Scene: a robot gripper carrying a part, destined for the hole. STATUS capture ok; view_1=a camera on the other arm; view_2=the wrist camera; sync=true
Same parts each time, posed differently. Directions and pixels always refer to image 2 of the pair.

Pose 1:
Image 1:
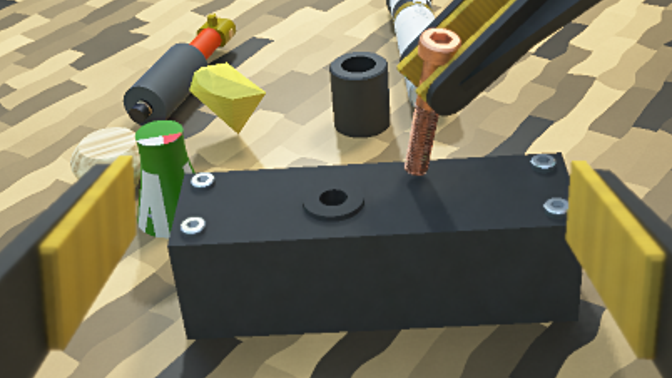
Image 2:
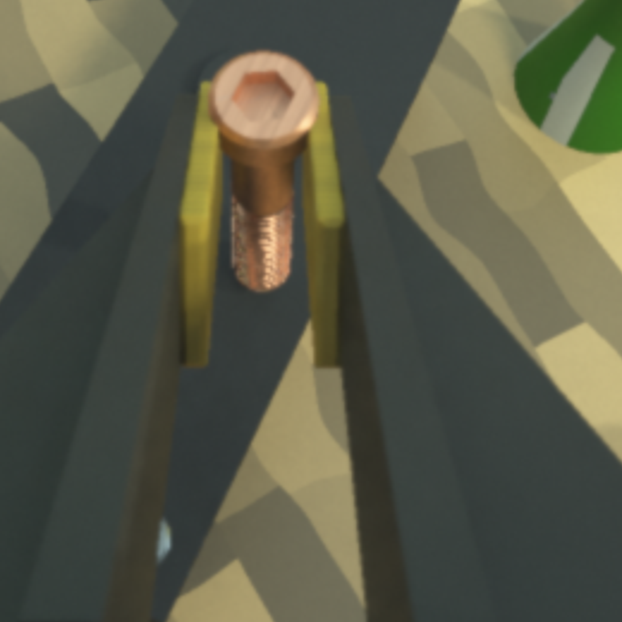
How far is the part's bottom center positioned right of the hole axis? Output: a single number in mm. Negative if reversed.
+6
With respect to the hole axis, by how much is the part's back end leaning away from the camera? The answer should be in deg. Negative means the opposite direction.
-8.5
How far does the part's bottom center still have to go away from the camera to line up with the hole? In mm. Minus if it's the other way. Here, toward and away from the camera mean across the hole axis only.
+21
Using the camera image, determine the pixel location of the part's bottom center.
(261, 266)
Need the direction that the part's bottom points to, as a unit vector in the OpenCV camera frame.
[0.01, 0.50, 0.86]

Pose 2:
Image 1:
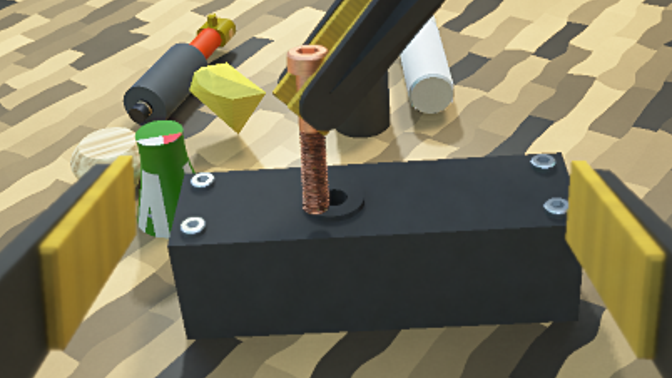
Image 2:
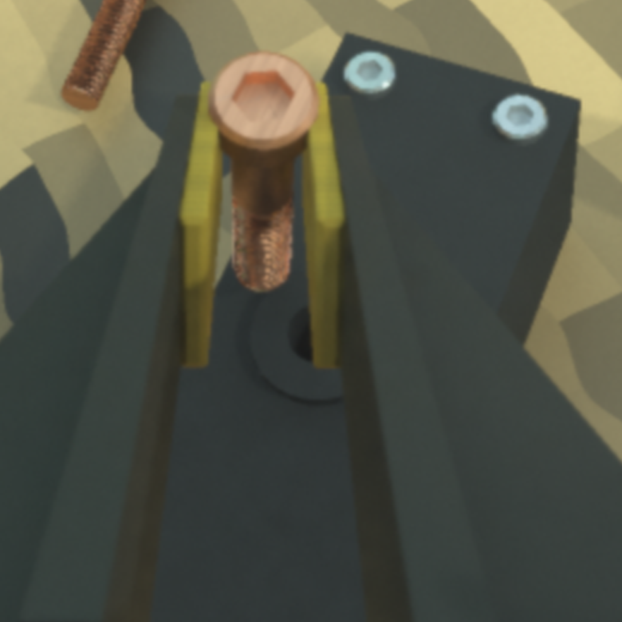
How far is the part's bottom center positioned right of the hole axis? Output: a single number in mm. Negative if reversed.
-4
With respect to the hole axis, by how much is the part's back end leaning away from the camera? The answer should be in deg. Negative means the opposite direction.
-7.2
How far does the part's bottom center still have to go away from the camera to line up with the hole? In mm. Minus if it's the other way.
-8
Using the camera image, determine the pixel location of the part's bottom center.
(261, 266)
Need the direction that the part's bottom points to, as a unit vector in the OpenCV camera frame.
[0.01, 0.50, 0.86]

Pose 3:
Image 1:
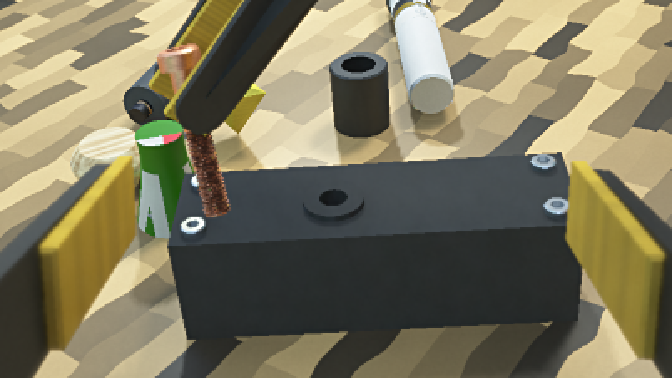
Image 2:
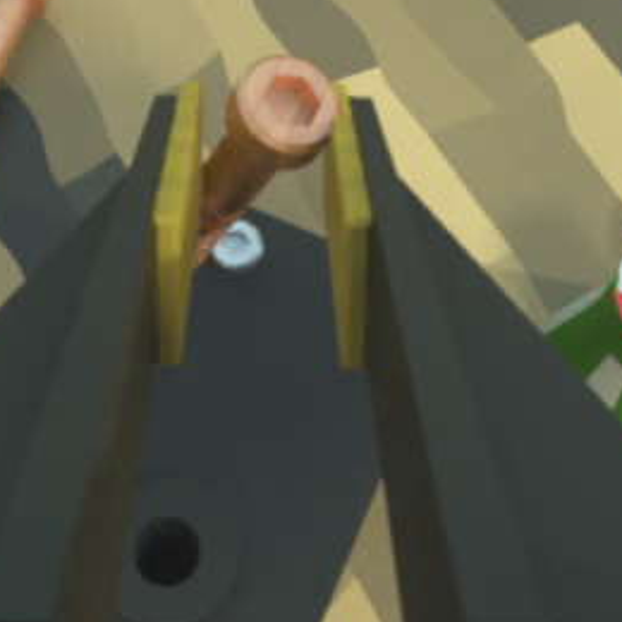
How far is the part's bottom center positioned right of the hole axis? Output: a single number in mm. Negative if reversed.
+6
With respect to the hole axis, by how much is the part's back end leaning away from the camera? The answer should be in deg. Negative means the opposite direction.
-4.4
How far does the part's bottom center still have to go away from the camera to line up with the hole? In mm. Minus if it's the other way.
-28
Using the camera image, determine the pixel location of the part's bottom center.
(167, 260)
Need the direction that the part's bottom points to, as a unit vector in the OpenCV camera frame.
[-0.32, 0.47, 0.82]

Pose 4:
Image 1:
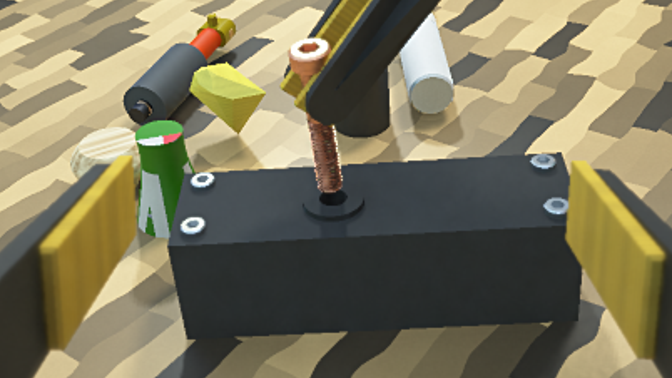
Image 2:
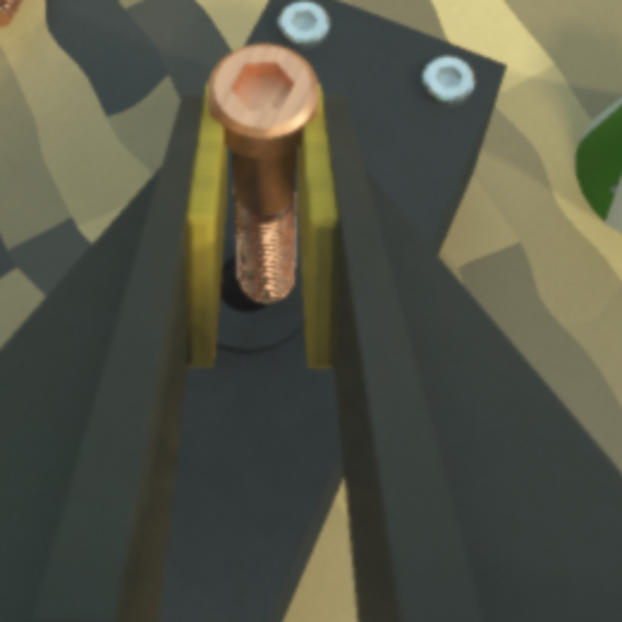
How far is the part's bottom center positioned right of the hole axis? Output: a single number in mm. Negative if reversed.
+2
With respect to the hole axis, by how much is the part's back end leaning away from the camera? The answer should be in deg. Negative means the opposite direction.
+3.4
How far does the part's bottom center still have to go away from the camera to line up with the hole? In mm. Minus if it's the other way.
0
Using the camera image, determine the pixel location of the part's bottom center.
(266, 278)
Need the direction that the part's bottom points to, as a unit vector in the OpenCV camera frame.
[0.03, 0.55, 0.83]

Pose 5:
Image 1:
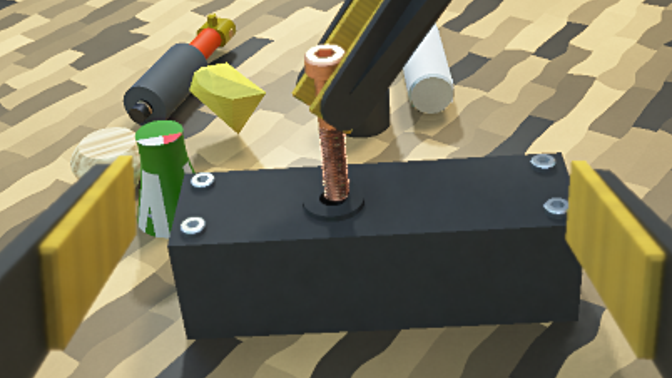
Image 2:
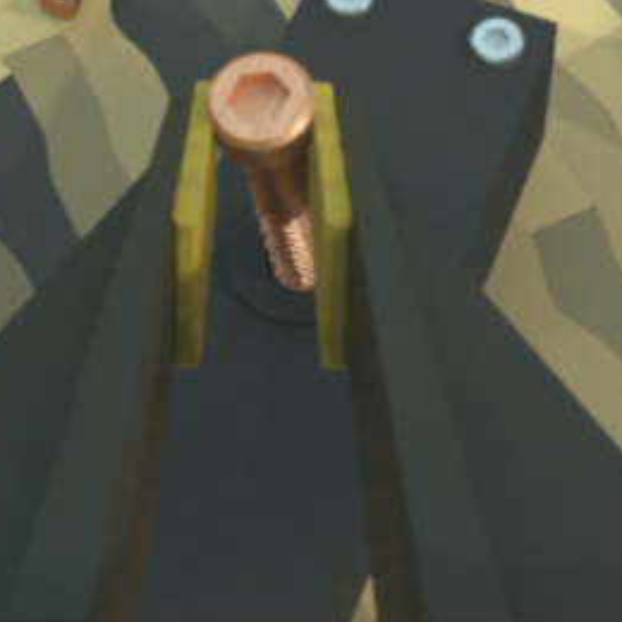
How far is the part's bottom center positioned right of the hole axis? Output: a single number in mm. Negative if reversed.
0
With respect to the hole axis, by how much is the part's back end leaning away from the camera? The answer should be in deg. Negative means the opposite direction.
0.0
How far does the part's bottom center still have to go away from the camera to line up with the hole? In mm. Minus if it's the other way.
+1
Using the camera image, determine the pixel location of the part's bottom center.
(301, 265)
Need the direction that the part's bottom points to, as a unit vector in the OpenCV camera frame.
[0.13, 0.50, 0.86]

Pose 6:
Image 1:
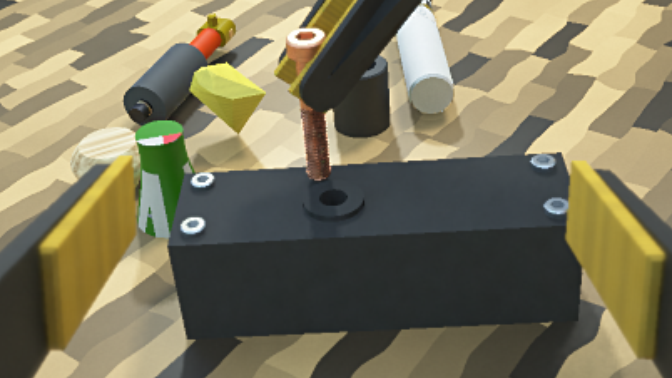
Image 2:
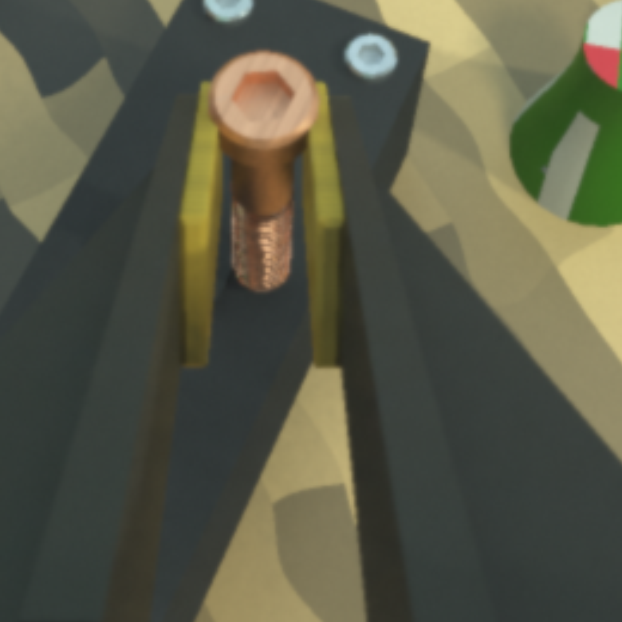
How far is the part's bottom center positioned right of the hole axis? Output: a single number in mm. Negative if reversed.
+10
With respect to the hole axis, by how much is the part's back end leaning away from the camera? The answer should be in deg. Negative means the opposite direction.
0.0
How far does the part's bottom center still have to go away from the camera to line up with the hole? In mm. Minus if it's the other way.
+2
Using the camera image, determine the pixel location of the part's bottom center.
(261, 266)
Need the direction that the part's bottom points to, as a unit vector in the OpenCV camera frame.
[0.01, 0.50, 0.86]
